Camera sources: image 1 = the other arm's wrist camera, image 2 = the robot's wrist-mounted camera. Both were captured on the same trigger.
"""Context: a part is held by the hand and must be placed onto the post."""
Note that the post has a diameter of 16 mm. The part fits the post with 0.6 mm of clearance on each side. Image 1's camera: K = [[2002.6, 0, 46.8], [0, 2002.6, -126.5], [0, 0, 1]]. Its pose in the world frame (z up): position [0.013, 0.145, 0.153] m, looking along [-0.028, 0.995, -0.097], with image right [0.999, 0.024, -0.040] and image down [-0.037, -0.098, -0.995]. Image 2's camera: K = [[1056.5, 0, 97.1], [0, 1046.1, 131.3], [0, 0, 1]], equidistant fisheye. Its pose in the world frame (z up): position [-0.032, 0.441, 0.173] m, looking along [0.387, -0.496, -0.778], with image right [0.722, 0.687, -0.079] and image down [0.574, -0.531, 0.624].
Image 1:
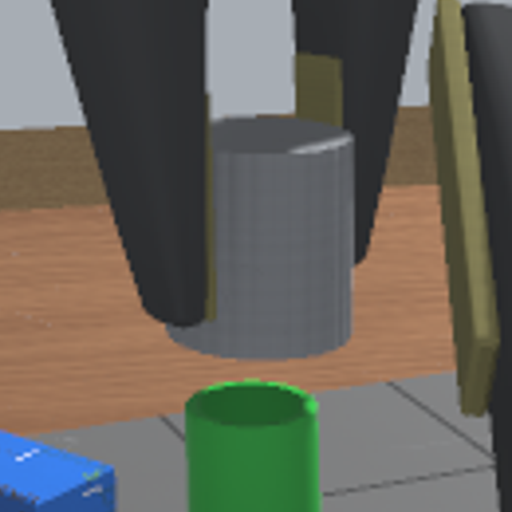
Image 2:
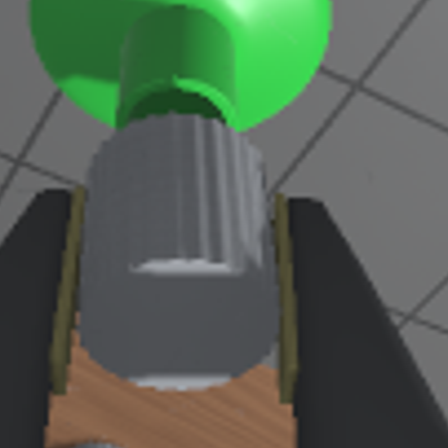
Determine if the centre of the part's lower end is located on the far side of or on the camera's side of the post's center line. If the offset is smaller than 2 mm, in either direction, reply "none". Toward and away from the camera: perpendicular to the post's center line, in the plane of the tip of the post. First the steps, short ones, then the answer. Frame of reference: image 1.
Image 1: leading end at [258, 331], post at [250, 403]
Image 2: leading end at [176, 182], post at [176, 128]
Let g be the gap along the axis, d the offset away from image 1's camera, and s the offset to the right in image 1
s ≈ 1.1 mm
In image 1 it looks 8.3 mm out along the axis: 0.94 g + 0.35 d = 8.3
In image 2 it looks 0.2 mm across the axis (right is positive): 0.75 d + 0.66 s = 0.2
Solving: g = 9.1 mm, d = -0.7 mm
Final answer: none

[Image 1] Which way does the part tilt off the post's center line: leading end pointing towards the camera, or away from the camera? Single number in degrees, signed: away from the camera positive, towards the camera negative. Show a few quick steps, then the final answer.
If it were straight, the part would be seen about 71° from end-on
It's seen about 73° from end-on
Its back end leans 73 - 71 = 2° away from the camera, so its leading end points towards the camera
Final answer: -2

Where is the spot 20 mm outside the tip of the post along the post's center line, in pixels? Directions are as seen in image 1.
[245, 241]

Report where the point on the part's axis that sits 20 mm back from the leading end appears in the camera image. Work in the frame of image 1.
[258, 167]

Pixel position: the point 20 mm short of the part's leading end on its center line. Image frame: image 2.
[178, 302]

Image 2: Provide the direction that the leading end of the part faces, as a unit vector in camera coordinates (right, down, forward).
[0.04, -0.63, 0.78]

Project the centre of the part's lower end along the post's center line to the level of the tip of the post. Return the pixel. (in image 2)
[177, 136]

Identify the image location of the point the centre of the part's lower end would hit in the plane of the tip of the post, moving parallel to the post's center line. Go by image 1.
[260, 405]

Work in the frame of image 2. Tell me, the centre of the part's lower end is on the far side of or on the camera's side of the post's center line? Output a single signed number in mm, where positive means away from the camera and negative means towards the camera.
1.3

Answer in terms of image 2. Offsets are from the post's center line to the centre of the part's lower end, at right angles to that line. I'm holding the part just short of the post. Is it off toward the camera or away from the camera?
It's off away from the camera.
